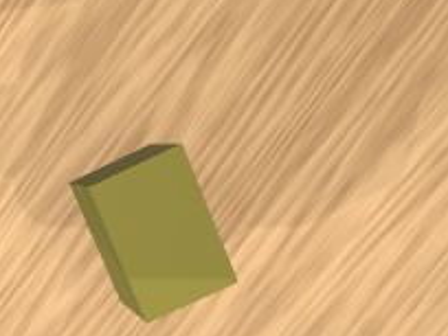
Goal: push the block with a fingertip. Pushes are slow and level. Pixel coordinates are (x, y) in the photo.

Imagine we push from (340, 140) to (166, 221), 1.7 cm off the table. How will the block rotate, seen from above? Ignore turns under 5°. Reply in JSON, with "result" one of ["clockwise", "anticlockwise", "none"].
{"result": "none"}
